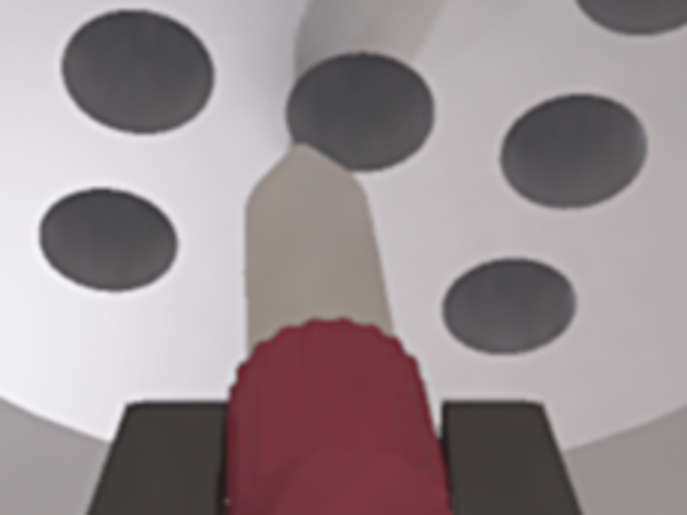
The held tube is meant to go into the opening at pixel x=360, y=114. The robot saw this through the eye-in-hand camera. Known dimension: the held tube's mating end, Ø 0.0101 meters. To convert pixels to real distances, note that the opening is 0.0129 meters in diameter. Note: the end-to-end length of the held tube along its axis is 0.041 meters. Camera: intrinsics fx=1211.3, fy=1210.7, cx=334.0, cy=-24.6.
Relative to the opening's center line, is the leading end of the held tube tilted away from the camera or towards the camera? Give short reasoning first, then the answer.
Leading end at [300, 157]
30 mm back along its center line: [326, 395]
If it were straight, that would be at [291, 449]
The difference has a component of 48.2 px towards the camera
At about 10.49 px/mm, that's 48.2 / 10.49 = 4.6 mm
Its back end leans asin(4.6 / 30) = 9° that way, so its leading end points away from the camera
Answer: away

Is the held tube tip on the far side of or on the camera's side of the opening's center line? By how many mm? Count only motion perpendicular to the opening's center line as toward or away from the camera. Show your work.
Leading end at [300, 157], opening at [360, 114]
Gap along the axis ≈ 0.4 mm
Pushed straight in, it lands at [300, 154]
Its miss has a component of 39.9 px away from the camera
Scale that way ≈ 9.26 px/mm
Offset = 39.9 / 9.26 = 4.3 mm
Answer: far side, 4.3 mm

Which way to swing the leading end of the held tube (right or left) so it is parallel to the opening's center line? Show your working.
Leading end at [300, 157]
30 mm back along its center line: [326, 395]
If it were straight, that would be at [291, 449]
The difference has a component of 35.4 px right
At about 15.53 px/mm, that's 35.4 / 15.53 = 2.3 mm
Its back end leans asin(2.3 / 30) = 4° that way, so its leading end points left
Answer: right

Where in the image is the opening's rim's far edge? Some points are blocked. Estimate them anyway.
[359, 173]

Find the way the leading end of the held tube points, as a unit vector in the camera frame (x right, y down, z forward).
[-0.08, -0.37, 0.93]

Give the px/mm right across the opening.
11.8

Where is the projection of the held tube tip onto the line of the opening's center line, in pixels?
[360, 117]
